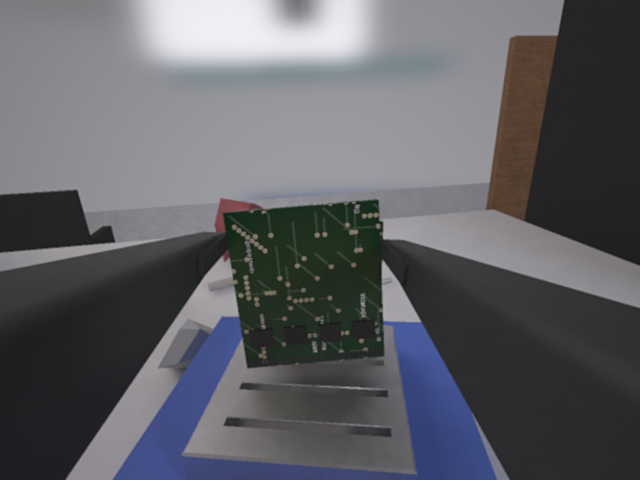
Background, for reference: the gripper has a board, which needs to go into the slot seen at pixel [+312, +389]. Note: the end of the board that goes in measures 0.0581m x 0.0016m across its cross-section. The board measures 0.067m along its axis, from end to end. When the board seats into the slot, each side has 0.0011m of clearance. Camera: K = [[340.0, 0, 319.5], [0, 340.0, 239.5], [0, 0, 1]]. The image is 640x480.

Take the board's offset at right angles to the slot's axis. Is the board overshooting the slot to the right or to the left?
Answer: right
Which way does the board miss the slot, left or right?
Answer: right
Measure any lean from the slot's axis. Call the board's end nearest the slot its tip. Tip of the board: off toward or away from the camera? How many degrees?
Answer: Toward, 5.2°
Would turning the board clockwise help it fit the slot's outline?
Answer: Yes.
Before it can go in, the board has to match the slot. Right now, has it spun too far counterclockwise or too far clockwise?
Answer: counterclockwise
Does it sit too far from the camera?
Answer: Yes.
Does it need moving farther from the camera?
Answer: No.
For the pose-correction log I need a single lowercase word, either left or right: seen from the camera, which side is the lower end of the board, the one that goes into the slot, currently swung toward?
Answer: right
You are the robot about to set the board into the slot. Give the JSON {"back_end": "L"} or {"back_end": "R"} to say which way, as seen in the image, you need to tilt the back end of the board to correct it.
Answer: {"back_end": "R"}
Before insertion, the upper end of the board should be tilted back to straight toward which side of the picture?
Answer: Right
